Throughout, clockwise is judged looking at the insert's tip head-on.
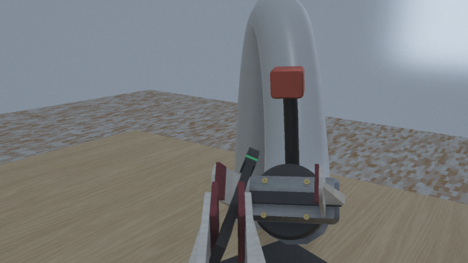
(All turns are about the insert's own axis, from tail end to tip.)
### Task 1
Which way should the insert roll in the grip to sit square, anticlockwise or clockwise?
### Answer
Clockwise

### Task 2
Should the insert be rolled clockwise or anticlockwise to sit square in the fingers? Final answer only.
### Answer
Clockwise
